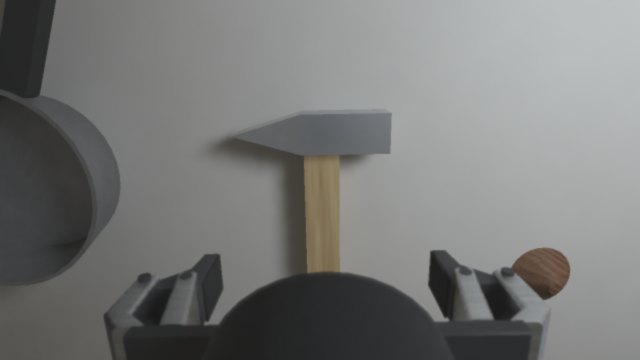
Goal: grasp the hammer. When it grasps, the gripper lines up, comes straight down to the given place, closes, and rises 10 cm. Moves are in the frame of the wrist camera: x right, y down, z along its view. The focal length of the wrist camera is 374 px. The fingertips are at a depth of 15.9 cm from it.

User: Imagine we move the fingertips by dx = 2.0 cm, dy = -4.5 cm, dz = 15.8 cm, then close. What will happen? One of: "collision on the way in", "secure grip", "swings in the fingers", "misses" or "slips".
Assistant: swings in the fingers

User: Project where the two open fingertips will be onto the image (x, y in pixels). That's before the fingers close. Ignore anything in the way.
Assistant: (294, 172) and (398, 171)
